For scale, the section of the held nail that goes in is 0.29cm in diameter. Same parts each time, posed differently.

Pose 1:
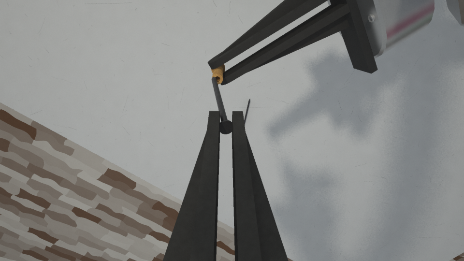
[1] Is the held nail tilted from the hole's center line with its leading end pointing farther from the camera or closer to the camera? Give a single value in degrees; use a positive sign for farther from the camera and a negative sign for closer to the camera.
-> -3

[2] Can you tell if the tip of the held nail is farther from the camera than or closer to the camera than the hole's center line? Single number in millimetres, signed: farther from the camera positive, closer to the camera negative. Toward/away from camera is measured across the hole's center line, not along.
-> -1.4

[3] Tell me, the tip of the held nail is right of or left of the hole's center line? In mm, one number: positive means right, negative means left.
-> -2.7
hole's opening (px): [217, 79]
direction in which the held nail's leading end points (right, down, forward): [-0.15, -0.51, 0.85]
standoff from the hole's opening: 0.9 mm

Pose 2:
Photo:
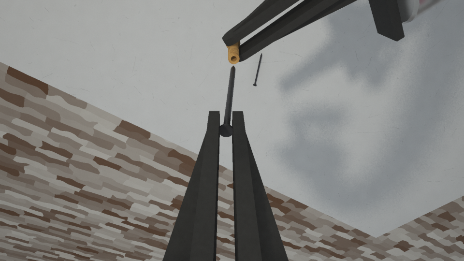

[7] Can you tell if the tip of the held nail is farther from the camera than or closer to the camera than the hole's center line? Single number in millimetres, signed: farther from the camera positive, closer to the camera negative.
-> 3.6

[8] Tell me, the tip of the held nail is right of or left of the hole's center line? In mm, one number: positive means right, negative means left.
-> -0.4
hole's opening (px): [233, 58]
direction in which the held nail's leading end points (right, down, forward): [0.06, -0.63, 0.77]
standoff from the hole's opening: 1.8 mm

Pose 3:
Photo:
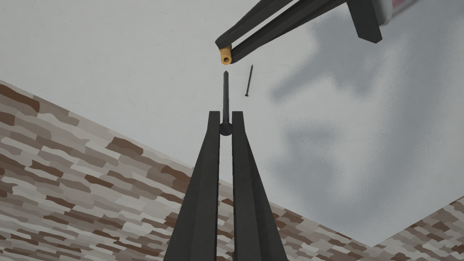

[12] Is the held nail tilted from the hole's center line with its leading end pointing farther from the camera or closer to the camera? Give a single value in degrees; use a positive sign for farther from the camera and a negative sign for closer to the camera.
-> 0

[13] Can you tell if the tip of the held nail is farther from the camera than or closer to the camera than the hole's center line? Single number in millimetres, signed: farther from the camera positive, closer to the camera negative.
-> 2.1

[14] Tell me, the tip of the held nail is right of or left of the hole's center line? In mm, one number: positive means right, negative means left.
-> -0.6
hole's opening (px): [226, 59]
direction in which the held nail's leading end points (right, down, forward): [-0.02, -0.58, 0.81]
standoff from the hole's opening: 11.9 mm

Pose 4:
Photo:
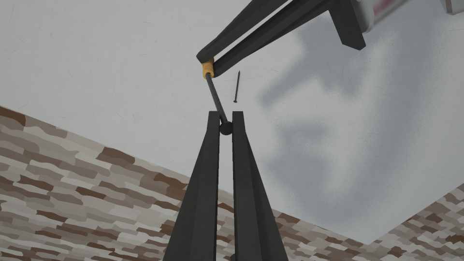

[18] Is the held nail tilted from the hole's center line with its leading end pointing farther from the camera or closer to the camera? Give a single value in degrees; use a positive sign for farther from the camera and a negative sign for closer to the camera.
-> 1

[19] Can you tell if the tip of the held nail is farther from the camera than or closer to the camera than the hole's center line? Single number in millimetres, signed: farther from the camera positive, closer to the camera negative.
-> -2.4

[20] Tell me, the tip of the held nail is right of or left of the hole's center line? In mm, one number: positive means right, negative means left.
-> -1.0
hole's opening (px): [208, 74]
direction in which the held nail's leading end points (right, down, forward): [-0.22, -0.55, 0.81]
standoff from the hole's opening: 2.6 mm

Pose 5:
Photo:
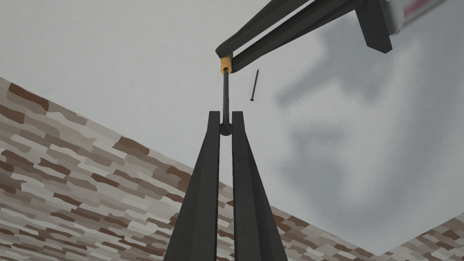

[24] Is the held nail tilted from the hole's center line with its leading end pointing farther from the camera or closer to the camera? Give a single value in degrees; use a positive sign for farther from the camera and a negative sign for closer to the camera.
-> 0

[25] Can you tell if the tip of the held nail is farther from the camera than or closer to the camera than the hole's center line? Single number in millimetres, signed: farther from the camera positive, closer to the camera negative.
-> 0.0

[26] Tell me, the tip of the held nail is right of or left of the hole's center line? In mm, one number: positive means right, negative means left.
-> 0.0
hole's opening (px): [226, 69]
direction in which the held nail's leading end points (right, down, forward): [-0.02, -0.58, 0.81]
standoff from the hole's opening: 1.3 mm

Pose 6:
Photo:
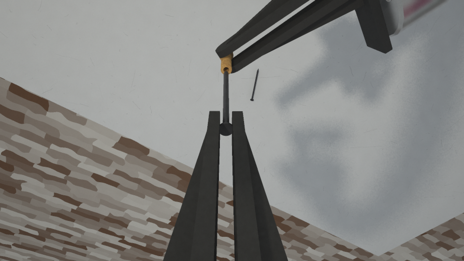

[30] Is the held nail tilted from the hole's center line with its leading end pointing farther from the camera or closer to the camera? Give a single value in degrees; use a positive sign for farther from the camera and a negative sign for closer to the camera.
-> 0

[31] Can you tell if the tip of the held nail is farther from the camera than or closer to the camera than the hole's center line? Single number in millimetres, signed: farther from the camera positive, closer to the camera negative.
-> 0.0

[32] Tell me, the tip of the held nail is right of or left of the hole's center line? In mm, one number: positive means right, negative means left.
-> -0.1
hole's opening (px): [226, 69]
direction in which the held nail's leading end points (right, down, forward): [-0.02, -0.58, 0.81]
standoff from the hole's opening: 1.4 mm
